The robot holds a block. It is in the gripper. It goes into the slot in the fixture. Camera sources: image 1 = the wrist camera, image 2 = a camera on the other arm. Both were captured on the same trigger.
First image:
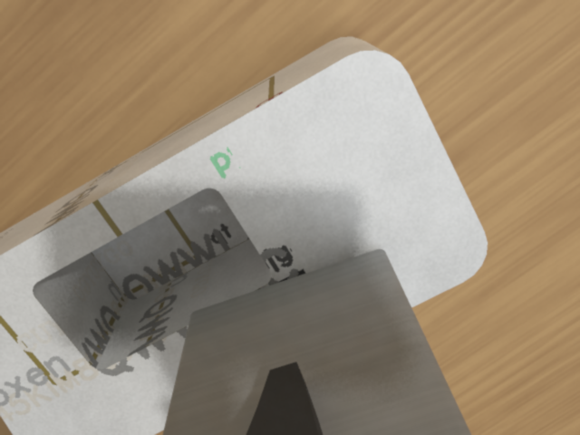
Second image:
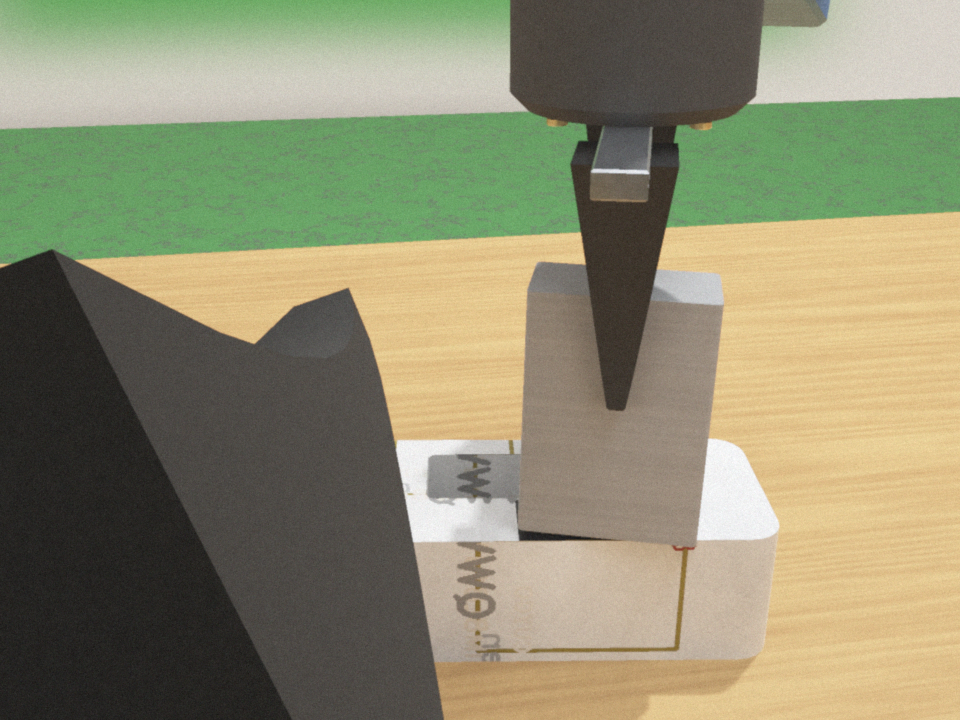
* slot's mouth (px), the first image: (152,283)
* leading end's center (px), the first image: (302,323)
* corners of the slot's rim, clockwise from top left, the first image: (27,287), (214,183), (276,279), (96,373)
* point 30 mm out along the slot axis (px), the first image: (121,356)
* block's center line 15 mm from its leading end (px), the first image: (306,358)
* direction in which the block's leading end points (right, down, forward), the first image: [-0.04, -0.35, 0.94]
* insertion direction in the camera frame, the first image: [-0.03, -0.36, 0.93]
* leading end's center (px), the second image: (608,515)
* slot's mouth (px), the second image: (512,475)
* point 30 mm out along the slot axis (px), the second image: (513,384)
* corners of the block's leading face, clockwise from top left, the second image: (527,486), (694,502), (696,548), (516,530)
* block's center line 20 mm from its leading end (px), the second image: (612,452)
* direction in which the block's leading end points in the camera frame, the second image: [-0.02, 0.92, 0.39]
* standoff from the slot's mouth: 1.4 mm
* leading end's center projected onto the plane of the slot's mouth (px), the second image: (607,520)
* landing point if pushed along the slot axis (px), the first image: (301,320)

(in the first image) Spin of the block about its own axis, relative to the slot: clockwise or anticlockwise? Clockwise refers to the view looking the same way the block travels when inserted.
clockwise

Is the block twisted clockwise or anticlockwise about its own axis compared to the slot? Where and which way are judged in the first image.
clockwise

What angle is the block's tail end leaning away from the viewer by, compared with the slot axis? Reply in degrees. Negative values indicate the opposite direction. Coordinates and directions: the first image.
-1

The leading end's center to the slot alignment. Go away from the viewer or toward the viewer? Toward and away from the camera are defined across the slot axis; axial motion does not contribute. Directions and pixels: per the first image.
toward

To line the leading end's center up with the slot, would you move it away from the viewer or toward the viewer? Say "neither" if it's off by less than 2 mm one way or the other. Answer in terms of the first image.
toward
